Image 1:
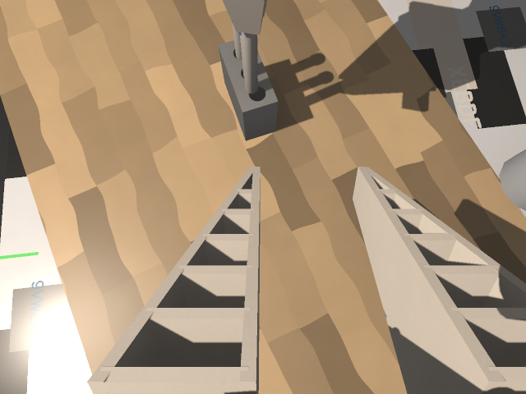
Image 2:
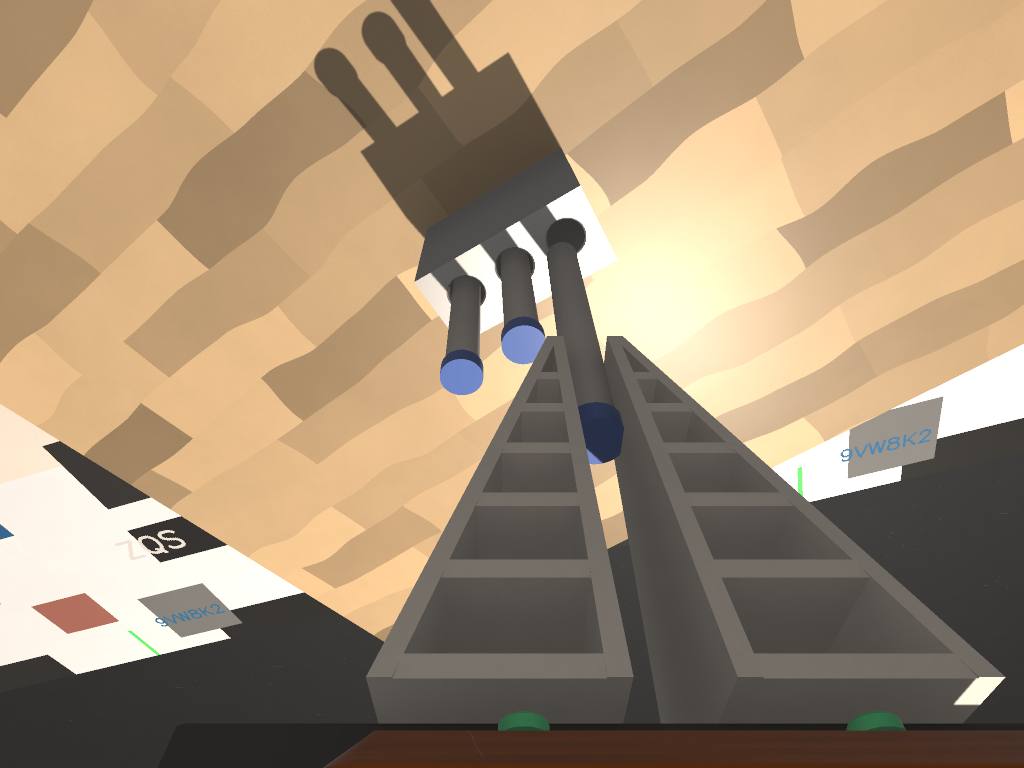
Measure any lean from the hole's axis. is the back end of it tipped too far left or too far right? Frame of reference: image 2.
left
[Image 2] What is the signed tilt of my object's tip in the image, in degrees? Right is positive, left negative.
2.3°
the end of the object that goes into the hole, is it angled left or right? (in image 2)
right
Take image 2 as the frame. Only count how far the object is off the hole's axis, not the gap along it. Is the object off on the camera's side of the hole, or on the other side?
the other side
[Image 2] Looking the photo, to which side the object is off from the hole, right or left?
Left
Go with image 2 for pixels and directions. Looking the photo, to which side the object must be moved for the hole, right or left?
Right
